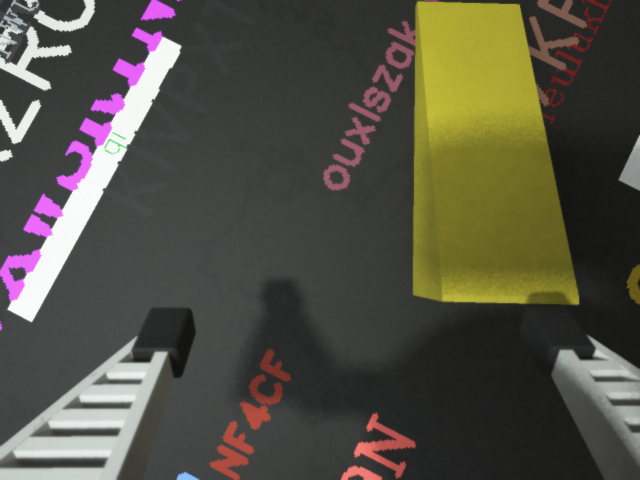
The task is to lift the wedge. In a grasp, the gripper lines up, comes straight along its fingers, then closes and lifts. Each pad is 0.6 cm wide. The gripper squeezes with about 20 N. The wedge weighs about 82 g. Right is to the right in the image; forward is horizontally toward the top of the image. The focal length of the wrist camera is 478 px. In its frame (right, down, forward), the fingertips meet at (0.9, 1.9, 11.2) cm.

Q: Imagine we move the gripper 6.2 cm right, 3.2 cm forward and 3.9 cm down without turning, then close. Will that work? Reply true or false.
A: true

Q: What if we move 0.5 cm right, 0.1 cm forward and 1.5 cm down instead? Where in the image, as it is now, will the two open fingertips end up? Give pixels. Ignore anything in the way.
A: (228, 309) and (517, 308)

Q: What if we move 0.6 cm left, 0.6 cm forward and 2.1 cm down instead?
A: (191, 293) and (465, 292)

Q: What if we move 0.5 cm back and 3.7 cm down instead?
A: (224, 326) and (471, 325)

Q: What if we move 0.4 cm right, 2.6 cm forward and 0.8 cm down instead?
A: (218, 215) and (519, 215)

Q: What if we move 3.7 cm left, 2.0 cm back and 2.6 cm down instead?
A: (85, 381) and (355, 380)
